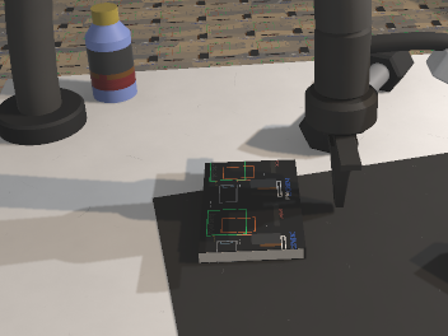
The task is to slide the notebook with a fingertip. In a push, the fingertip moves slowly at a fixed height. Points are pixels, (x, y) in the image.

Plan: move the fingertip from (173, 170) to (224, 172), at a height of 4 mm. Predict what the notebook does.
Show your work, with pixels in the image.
In the image, it goes mostly right.
The center of mass is at (251, 207).
The push's line passes above the center of mass.
Pushing right, above the center of mass, turns it clockwise.
Answer: It slides, and turns clockwise by about 10° (seen from above).
